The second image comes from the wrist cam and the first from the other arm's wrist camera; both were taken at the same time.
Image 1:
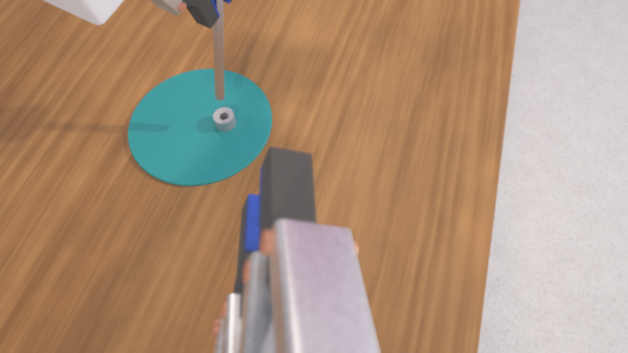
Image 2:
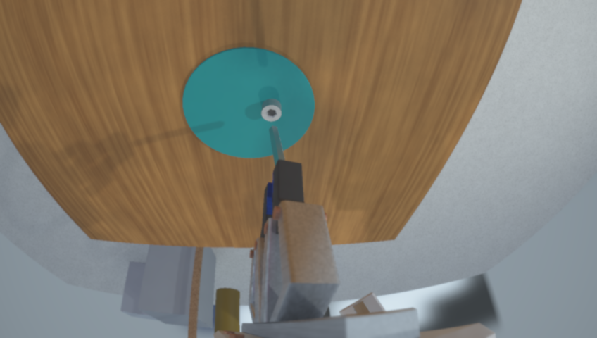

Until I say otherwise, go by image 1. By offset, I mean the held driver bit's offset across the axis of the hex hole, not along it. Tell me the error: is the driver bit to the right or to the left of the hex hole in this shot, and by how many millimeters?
To the right, 1.3 millimeters

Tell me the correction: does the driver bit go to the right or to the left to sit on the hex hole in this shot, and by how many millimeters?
To the left, 1.3 millimeters

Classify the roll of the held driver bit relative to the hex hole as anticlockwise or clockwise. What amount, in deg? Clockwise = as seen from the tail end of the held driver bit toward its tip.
Can't tell exactly from this view: somewhere between 14° clockwise and 15° anticlockwise. A closer look or another angle would help.

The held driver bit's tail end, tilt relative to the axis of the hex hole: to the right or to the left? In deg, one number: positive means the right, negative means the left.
13

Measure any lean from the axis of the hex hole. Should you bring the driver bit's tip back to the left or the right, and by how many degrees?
The right, 13°

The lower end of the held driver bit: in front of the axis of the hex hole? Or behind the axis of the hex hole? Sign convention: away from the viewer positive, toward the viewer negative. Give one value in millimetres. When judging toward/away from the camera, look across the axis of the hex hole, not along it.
-0.8

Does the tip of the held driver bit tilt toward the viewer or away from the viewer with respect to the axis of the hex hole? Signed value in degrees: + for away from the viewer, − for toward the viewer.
-10

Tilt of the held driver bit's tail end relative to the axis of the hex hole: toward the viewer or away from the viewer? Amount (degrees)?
away, 10°
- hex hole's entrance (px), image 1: x=223, y=115
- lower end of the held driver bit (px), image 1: x=220, y=98
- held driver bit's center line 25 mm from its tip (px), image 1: x=219, y=66
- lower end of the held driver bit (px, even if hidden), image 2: x=273, y=129
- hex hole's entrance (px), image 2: x=271, y=113
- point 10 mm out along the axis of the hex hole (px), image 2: x=271, y=121
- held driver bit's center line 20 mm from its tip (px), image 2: x=276, y=142
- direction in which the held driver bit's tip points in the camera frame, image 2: [-0.18, -0.54, 0.82]
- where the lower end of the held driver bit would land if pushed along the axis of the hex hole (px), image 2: x=273, y=113
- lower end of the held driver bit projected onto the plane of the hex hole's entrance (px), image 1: x=225, y=115
